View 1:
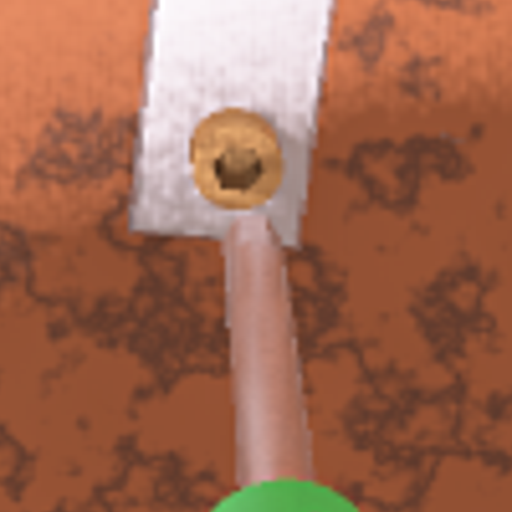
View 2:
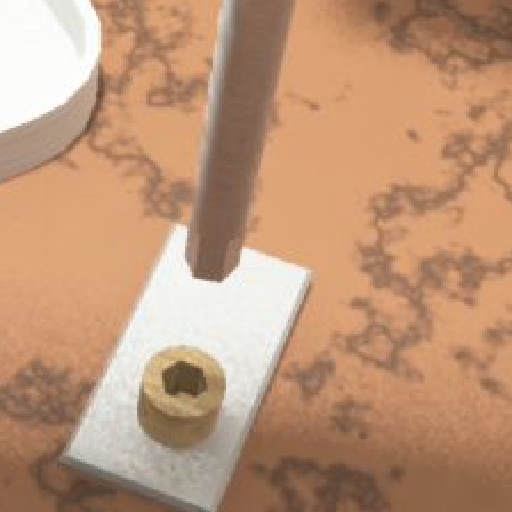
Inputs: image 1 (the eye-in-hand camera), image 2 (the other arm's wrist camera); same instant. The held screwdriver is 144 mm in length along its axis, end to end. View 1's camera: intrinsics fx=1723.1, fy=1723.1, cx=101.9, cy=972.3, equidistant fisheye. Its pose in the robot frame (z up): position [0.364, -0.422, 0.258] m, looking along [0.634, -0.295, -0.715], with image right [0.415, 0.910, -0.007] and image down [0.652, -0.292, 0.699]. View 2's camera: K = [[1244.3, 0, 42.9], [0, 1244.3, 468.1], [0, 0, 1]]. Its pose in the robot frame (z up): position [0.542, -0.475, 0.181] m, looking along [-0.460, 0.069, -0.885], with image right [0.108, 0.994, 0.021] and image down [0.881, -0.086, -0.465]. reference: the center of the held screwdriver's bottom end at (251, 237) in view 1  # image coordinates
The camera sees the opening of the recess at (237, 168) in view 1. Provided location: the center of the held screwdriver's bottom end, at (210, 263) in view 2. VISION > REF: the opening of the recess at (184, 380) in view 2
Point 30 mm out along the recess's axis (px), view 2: (211, 264)
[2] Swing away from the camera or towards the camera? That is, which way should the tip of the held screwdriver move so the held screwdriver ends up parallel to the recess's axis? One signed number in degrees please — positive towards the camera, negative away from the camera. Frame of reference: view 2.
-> 2.7
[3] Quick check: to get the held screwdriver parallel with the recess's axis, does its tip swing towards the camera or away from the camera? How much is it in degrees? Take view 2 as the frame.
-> 2.7° towards
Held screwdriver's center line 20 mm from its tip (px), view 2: (228, 167)
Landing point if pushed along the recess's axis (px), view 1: (237, 168)
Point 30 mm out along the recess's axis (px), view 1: (252, 237)
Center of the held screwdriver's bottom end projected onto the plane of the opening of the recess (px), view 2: (183, 380)
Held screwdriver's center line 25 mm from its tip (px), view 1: (260, 318)
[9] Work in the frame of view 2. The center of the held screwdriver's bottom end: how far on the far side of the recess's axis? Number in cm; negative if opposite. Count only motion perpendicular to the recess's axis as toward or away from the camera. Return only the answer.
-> 0.01
